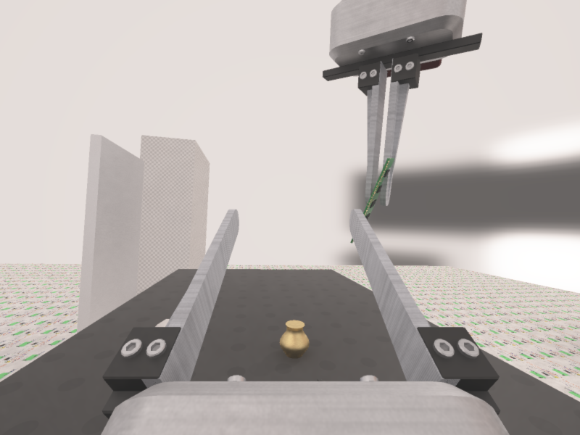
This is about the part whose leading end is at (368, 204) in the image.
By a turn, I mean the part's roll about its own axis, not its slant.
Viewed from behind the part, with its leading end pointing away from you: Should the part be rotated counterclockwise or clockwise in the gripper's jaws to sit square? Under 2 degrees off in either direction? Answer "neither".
Clockwise
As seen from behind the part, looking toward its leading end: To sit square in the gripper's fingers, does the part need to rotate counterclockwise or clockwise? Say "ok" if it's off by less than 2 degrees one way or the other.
Clockwise
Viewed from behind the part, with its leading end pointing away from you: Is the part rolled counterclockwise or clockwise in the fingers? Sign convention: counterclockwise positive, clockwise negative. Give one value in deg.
19
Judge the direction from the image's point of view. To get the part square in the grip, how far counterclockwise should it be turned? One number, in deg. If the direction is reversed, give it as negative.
19
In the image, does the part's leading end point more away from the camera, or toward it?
Toward
